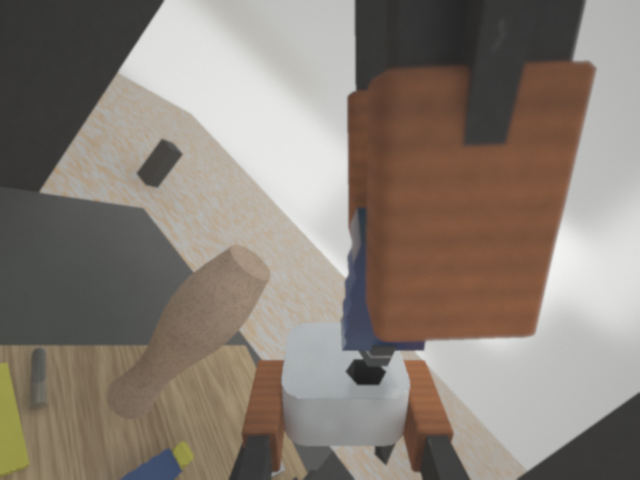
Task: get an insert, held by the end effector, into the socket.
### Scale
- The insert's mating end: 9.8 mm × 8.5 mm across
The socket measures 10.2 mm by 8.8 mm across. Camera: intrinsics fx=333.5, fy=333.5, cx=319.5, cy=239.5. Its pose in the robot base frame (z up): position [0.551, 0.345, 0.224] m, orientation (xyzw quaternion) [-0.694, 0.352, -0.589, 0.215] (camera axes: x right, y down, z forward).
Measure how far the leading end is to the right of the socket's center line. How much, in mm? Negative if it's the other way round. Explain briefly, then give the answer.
Leading end at (375, 350), socket at (365, 371)
Gap along the axis ≈ 8.3 mm
Pushed straight in, it lands at (373, 375)
Its miss has a component of 8.4 px to the right
Scale that way ≈ 3.84 px/mm
Offset = 8.4 / 3.84 = 2.2 mm
So: 2.2

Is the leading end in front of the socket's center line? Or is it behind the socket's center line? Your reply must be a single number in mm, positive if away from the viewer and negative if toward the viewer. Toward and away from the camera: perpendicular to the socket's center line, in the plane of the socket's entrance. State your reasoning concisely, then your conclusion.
Leading end at (375, 350), socket at (365, 371)
Gap along the axis ≈ 8.3 mm
Pushed straight in, it lands at (373, 375)
Its miss has a component of 3.0 px toward the viewer
Scale that way ≈ 2.72 px/mm
Offset = 3.0 / 2.72 = 1.1 mm
So: -1.1

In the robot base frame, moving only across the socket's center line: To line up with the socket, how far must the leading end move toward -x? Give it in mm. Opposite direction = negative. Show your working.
Move to the right ≈ -2.2 mm, along [-0.13, -0.75, 0.64]
Move away from the viewer ≈ 1.1 mm, along [0.98, -0.01, 0.18]
x: -2.2 × -0.13 + 1.1 × 0.98 = 1.4 mm
So: -1.4

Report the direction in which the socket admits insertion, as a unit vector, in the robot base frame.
[0.13, -0.66, -0.74]

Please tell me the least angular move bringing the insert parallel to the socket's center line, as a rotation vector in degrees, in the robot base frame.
[-2, 22, -20]

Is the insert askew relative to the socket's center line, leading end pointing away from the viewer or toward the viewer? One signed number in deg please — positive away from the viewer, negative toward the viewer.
30

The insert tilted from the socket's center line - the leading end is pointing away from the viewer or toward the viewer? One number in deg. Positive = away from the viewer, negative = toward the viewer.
30

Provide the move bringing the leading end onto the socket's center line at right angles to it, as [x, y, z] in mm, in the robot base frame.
[1.4, 1.6, -1.2]
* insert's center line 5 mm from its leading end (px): (378, 342)
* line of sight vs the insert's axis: 22°
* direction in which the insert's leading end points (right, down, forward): [0.00, 0.63, 0.78]
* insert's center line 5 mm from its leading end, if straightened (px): (377, 333)
